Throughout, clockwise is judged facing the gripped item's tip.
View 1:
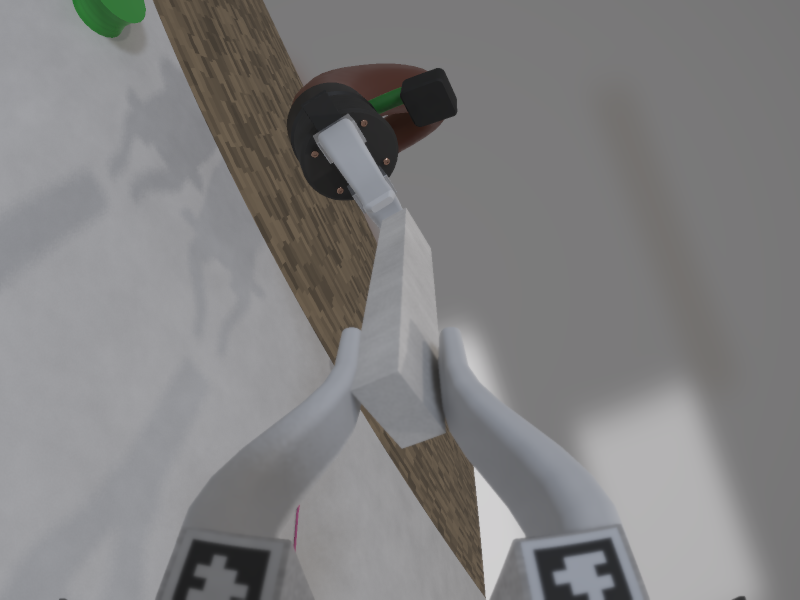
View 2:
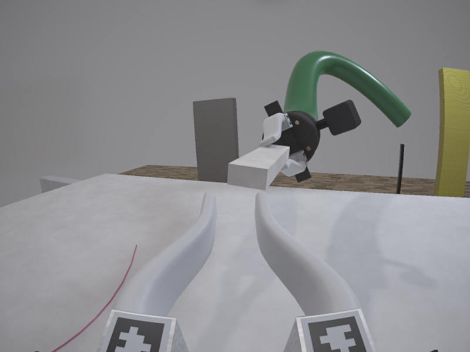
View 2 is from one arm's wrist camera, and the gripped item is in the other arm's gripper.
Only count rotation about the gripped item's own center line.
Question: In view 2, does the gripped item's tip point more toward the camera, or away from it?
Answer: toward
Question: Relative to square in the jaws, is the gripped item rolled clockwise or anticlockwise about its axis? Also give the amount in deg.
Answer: 30.1° clockwise
